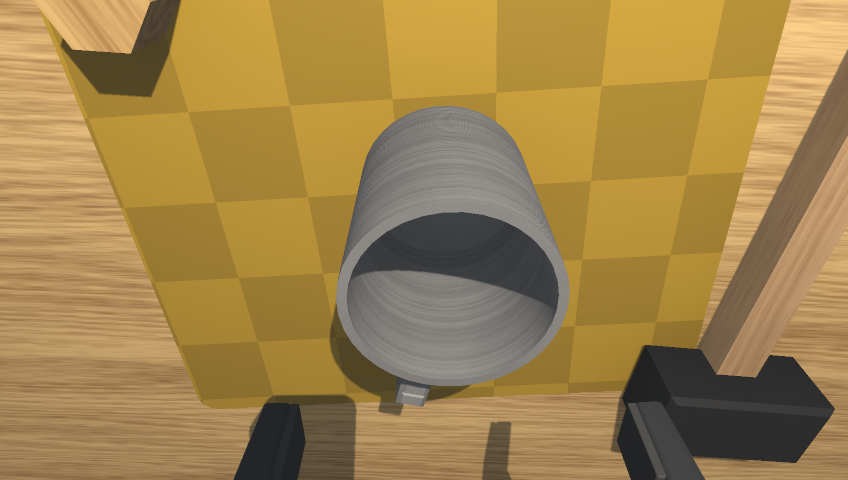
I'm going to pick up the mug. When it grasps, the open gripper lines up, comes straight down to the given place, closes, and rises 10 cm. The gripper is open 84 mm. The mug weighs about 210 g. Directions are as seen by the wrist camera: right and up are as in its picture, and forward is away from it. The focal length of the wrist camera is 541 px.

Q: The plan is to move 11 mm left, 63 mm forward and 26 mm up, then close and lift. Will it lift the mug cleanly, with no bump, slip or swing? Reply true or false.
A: false
